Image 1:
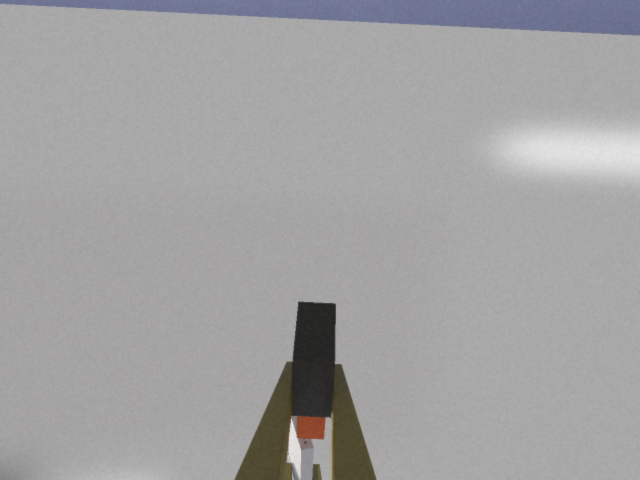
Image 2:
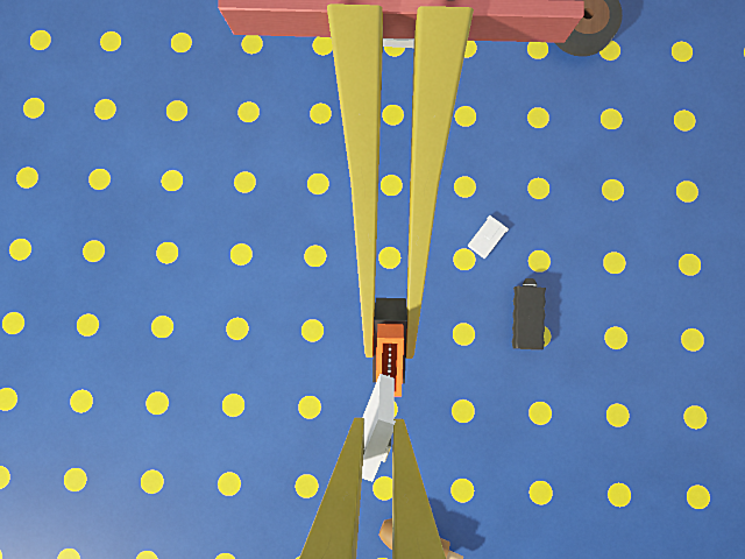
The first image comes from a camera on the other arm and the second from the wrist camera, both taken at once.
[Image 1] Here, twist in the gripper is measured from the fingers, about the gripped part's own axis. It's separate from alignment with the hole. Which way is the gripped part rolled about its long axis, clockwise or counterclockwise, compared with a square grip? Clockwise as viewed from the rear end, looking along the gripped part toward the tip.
clockwise

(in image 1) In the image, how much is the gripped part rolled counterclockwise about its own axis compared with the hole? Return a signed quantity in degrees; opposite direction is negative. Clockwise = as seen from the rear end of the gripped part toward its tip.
-18.3

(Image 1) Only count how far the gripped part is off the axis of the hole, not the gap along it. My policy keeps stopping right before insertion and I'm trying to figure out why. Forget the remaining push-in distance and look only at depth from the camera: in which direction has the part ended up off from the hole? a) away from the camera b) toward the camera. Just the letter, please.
a

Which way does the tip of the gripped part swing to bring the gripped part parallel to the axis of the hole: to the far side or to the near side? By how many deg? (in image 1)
0.0°

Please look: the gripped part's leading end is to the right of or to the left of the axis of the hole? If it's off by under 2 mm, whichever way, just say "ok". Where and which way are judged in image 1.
left

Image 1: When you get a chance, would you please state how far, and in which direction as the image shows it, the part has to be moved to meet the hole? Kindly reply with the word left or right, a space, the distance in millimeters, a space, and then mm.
right 3 mm
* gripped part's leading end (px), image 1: (301, 428)
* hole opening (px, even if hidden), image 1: (311, 411)
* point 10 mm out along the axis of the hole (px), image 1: (310, 429)
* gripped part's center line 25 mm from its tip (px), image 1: (299, 468)
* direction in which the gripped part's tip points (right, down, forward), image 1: [0.04, -0.81, -0.58]
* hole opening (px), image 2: (389, 367)
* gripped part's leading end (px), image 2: (377, 398)
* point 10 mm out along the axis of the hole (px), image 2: (389, 381)
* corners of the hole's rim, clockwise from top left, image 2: (382, 342), (398, 343), (396, 391), (380, 391)
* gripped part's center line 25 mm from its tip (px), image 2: (375, 441)
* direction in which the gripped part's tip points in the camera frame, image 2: [0.02, -0.31, 0.95]
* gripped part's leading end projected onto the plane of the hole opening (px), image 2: (378, 377)
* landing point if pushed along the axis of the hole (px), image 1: (301, 400)

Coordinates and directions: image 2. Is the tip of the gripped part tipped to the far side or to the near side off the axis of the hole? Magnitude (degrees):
0.0°
